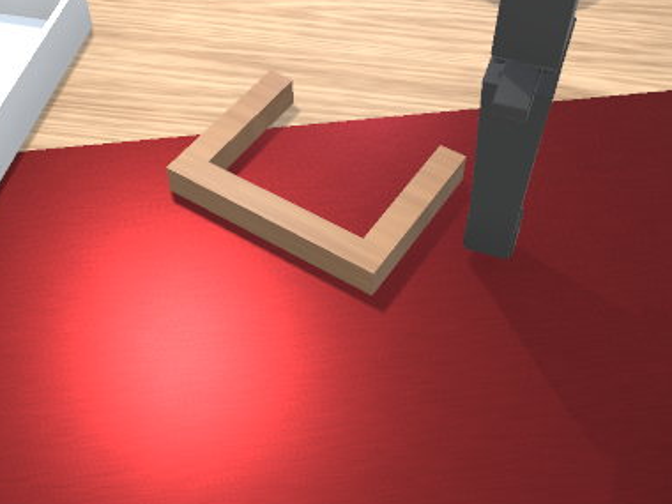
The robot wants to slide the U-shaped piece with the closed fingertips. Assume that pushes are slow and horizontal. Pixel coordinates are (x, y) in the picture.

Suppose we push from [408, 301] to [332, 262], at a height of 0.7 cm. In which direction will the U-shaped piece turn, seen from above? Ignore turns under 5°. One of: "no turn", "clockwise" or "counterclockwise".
clockwise
